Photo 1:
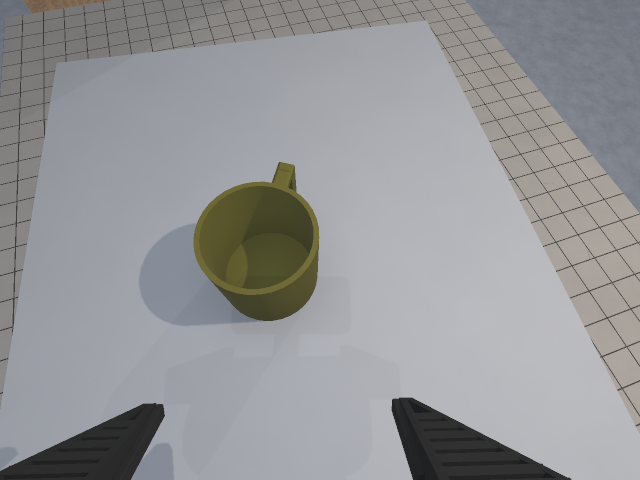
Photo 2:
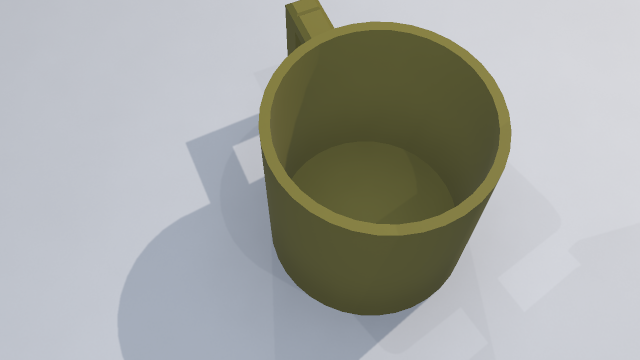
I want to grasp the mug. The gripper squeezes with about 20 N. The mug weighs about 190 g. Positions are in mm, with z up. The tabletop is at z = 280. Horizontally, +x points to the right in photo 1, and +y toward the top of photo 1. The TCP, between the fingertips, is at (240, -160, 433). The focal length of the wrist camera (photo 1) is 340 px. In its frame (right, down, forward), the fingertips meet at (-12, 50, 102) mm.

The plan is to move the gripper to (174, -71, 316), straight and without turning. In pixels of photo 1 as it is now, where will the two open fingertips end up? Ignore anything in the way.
(160, 264) and (256, 263)

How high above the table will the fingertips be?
36 mm

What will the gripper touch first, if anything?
The mug

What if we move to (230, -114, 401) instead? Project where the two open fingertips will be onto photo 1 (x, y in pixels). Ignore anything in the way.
(191, 291) and (345, 288)

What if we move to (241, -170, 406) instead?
(192, 439) and (381, 434)
